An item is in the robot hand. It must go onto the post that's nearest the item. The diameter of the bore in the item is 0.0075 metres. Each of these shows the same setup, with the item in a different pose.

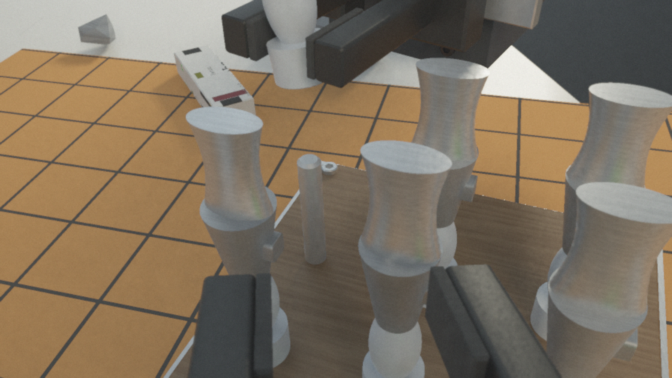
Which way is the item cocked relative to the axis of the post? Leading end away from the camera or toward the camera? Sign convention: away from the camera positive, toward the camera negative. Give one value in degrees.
-6

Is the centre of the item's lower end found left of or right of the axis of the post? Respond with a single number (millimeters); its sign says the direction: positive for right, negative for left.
+1

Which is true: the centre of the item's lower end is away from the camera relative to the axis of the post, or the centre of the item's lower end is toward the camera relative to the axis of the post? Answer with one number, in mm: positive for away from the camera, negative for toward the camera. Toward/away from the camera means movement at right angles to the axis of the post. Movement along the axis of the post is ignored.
-1
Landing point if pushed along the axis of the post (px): (310, 161)

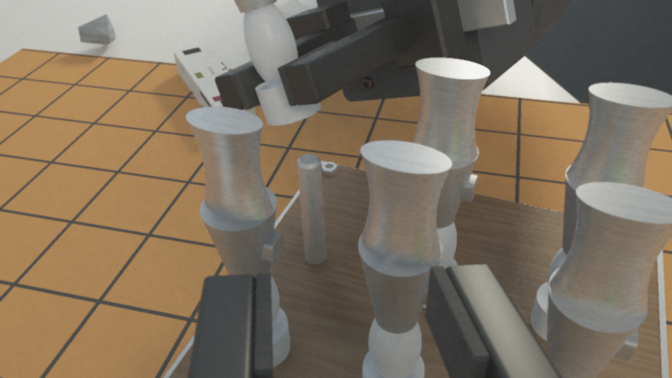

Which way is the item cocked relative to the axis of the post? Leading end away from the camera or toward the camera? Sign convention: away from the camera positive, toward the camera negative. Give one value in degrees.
-17

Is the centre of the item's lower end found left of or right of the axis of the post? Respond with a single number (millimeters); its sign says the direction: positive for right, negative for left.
-3

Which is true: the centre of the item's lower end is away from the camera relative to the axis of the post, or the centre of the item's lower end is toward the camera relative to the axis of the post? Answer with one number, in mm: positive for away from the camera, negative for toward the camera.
+3
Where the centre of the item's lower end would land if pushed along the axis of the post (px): (297, 154)

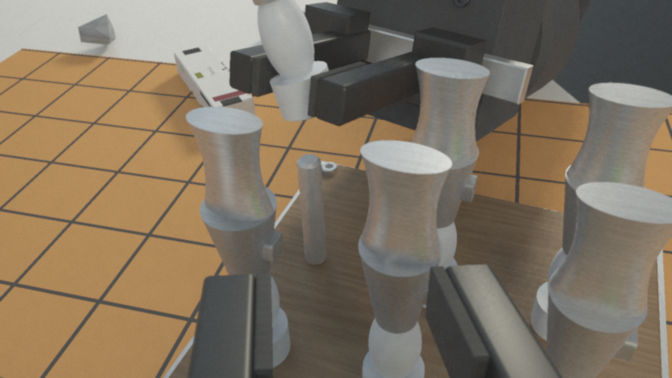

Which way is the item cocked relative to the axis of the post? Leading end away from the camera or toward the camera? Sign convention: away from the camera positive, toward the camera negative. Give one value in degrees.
-10

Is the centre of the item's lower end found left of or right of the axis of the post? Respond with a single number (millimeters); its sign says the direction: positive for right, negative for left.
+1

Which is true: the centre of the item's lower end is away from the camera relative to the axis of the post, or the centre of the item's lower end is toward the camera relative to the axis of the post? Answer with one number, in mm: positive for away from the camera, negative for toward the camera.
0
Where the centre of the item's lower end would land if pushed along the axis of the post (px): (313, 159)

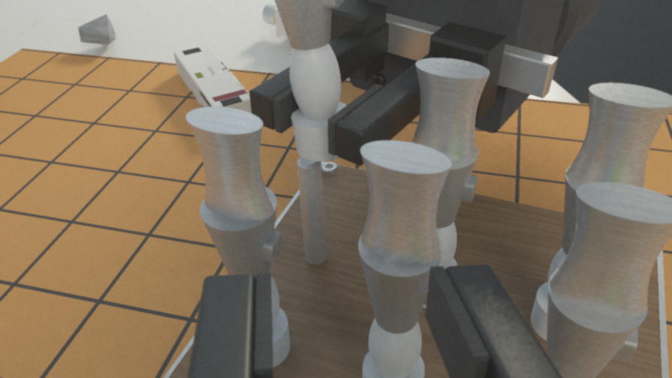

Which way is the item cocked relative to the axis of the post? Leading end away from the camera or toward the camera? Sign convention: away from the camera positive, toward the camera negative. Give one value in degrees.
-4

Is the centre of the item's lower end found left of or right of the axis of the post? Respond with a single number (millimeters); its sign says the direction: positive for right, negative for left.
+5

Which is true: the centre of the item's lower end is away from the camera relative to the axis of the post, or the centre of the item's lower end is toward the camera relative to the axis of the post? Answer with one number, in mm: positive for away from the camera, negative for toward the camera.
-4
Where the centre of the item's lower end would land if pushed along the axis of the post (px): (326, 166)

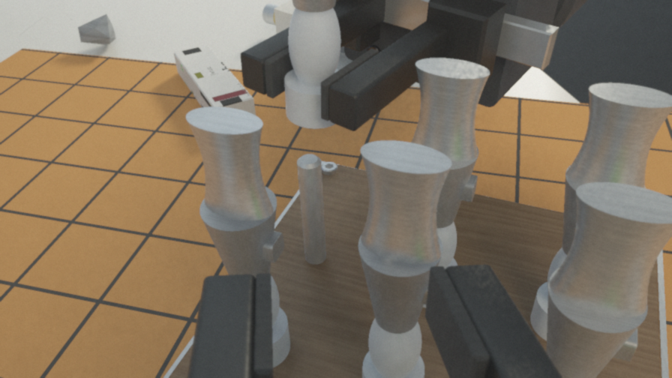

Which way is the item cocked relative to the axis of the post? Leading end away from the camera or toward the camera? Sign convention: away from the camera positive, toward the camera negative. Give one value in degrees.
+2

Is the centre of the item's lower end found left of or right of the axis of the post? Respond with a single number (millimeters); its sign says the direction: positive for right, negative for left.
+3

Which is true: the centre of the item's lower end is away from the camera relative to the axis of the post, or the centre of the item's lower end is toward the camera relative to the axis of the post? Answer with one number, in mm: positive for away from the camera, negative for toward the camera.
-3
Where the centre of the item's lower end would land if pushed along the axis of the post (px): (318, 163)

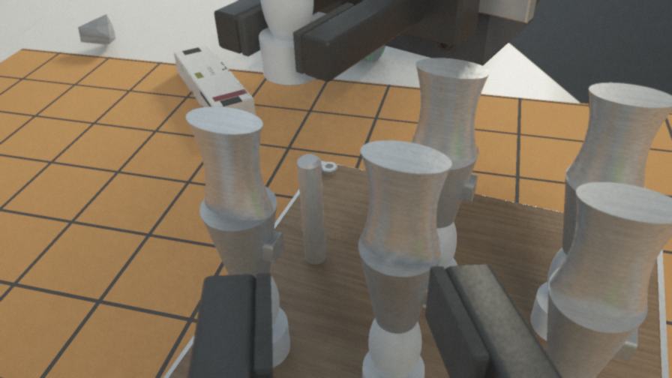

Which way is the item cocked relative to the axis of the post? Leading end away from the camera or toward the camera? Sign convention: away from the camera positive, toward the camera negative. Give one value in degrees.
0

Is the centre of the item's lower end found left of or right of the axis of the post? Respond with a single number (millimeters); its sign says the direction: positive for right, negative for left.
-3

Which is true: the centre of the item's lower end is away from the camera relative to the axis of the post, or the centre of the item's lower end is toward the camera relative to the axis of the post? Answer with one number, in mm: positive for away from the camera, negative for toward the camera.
+2
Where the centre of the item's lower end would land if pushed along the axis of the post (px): (299, 155)

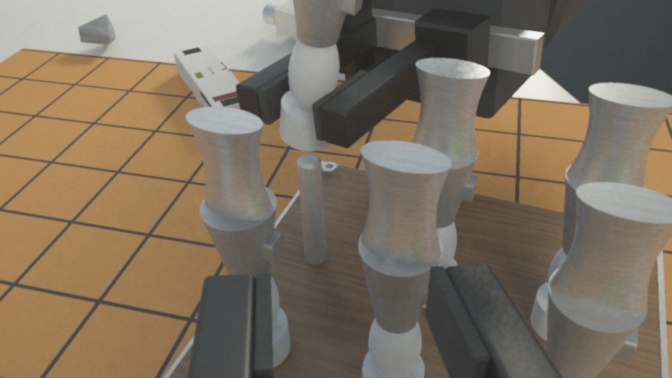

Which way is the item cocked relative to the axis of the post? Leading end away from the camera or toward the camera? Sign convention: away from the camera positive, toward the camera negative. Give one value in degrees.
+6

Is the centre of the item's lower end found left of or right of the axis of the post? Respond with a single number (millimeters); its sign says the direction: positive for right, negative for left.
0

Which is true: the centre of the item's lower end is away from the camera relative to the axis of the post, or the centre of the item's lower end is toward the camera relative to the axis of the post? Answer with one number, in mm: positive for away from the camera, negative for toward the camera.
0
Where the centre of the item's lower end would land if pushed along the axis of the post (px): (309, 159)

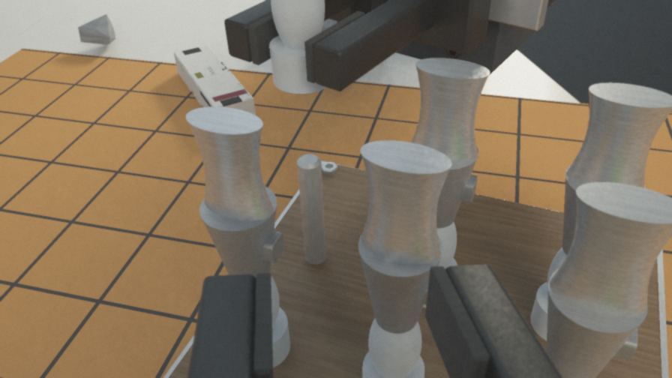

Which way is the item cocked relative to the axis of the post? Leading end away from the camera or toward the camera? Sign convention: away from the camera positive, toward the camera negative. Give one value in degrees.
0

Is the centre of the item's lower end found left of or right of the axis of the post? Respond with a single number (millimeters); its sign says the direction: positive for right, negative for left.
0

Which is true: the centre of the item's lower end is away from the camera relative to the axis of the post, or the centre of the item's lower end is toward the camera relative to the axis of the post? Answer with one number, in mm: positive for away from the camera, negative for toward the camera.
0
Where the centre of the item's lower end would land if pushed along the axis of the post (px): (308, 159)
